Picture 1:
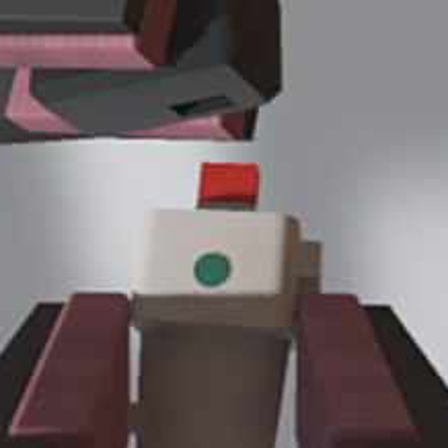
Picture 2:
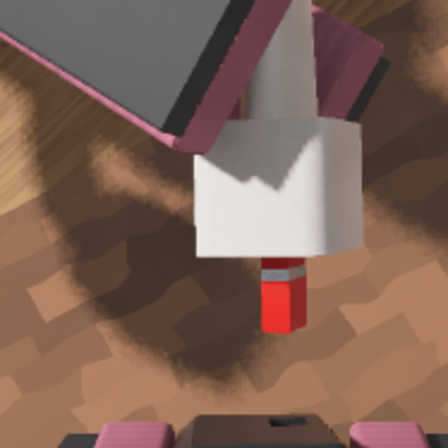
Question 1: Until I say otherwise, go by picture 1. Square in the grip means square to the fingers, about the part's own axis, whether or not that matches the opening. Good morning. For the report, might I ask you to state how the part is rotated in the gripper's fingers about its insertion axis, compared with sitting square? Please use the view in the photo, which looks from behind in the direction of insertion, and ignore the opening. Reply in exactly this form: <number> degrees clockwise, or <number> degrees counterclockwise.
8 degrees counterclockwise
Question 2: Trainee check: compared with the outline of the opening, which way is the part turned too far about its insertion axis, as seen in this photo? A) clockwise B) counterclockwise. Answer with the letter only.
A
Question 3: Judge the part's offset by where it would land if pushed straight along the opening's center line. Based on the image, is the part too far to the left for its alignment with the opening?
No
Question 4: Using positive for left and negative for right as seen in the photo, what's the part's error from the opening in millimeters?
-3.9 mm
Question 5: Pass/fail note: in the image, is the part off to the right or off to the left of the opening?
Off to the right
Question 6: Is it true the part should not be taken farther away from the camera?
No
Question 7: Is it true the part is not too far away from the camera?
Yes
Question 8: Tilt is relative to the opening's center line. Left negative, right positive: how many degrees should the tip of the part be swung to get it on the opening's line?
-5°
